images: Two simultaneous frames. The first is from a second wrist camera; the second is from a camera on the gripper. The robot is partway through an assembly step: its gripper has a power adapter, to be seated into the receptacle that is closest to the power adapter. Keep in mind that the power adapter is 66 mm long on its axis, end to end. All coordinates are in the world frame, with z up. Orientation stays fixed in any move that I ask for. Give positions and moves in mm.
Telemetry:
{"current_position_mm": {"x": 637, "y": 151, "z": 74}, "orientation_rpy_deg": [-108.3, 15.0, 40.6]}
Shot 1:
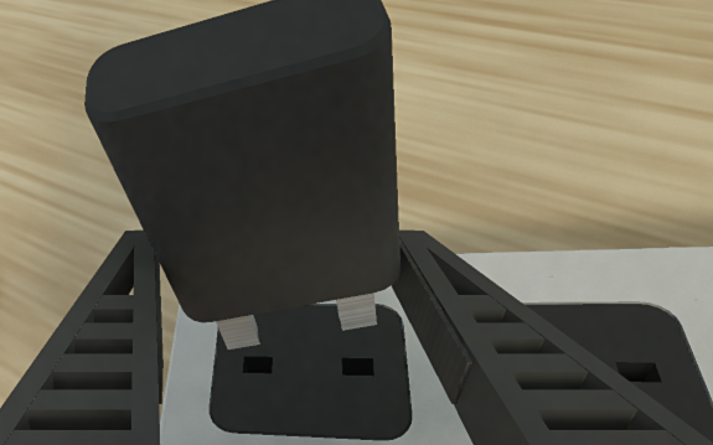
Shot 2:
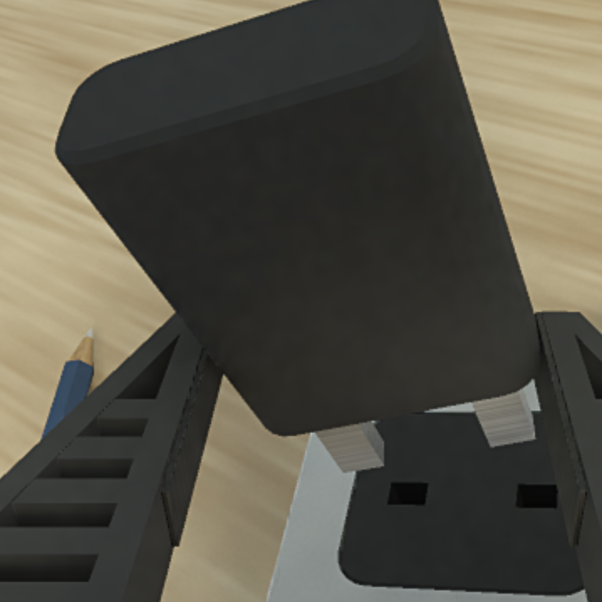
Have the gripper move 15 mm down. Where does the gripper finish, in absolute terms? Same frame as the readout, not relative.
{"x": 637, "y": 151, "z": 59}
